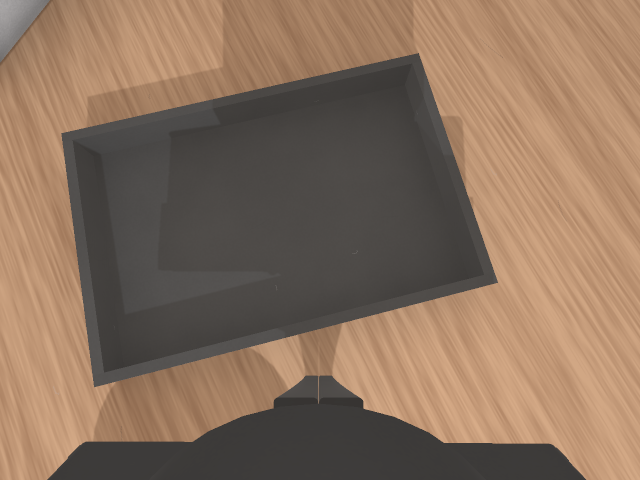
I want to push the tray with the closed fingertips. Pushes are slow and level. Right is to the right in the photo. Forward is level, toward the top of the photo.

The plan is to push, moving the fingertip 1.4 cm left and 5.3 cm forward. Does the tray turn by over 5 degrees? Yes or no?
No

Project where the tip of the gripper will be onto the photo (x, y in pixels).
(283, 247)
